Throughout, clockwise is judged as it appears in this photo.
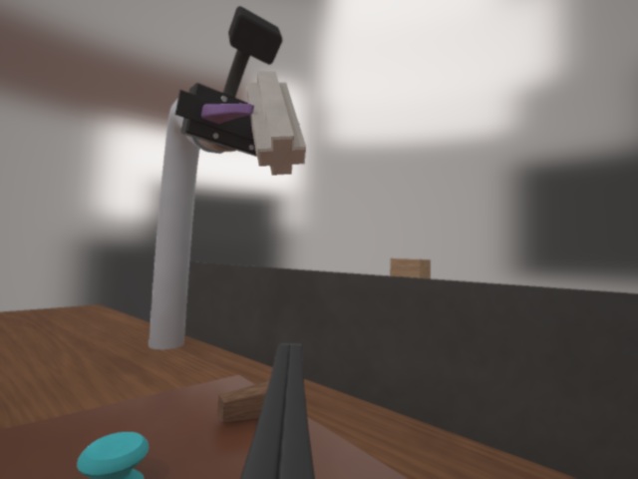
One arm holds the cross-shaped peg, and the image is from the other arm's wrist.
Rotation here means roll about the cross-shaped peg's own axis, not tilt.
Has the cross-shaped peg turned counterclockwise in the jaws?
yes

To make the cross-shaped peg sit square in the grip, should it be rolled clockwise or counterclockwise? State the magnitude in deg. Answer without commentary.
25° clockwise
